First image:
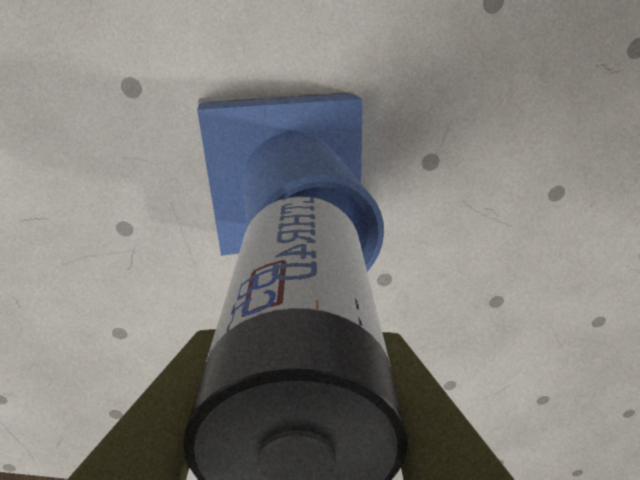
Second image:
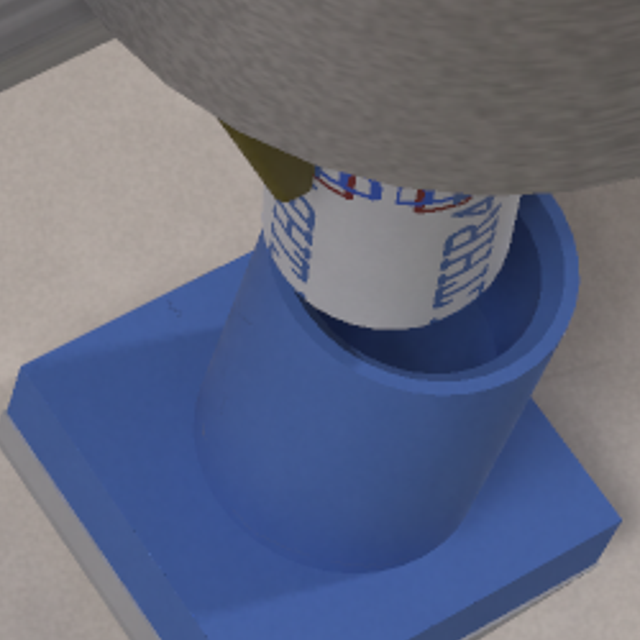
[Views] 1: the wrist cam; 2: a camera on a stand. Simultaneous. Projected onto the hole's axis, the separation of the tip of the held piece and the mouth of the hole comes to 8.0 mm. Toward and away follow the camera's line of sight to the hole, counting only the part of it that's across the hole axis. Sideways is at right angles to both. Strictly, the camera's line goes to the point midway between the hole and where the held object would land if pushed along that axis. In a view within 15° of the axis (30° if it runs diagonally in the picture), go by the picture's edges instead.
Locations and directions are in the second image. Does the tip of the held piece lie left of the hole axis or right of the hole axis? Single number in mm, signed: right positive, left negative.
-5
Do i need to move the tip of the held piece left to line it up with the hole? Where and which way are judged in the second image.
no
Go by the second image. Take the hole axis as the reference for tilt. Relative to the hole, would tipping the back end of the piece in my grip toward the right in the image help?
Yes
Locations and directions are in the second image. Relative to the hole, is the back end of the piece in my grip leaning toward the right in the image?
No
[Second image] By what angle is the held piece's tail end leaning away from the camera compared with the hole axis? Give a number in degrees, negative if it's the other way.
-8
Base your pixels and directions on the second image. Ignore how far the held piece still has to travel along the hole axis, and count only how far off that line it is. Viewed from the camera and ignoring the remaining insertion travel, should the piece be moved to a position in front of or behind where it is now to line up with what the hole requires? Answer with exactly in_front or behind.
behind
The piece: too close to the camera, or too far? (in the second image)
Too close
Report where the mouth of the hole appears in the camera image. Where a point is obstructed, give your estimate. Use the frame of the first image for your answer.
(318, 241)
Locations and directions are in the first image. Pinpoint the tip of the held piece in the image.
(301, 250)
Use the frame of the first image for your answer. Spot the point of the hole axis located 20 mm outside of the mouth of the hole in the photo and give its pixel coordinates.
(337, 286)
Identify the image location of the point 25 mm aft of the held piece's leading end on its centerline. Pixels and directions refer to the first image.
(300, 320)
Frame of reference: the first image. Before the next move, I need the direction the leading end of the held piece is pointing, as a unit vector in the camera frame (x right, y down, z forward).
[-0.03, -0.45, 0.89]
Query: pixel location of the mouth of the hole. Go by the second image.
(424, 253)
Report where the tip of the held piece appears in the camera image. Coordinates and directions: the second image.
(386, 217)
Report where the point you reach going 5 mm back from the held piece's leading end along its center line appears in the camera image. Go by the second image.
(390, 195)
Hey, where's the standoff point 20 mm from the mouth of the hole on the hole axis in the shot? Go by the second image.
(469, 155)
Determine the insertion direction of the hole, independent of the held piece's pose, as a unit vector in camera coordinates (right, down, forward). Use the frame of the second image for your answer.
[-0.17, 0.52, 0.84]
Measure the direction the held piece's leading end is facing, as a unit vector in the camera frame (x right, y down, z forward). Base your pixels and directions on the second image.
[-0.02, 0.46, 0.89]
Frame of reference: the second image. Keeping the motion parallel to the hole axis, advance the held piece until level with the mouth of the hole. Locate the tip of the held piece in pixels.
(369, 255)
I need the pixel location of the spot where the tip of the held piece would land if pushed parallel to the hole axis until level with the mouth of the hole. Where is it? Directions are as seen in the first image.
(296, 234)
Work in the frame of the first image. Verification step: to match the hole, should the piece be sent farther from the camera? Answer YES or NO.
YES
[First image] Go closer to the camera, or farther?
Farther.
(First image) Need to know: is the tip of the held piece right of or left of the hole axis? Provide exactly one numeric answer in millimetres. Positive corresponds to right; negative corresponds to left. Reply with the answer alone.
-4
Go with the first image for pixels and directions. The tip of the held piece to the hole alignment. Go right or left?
right
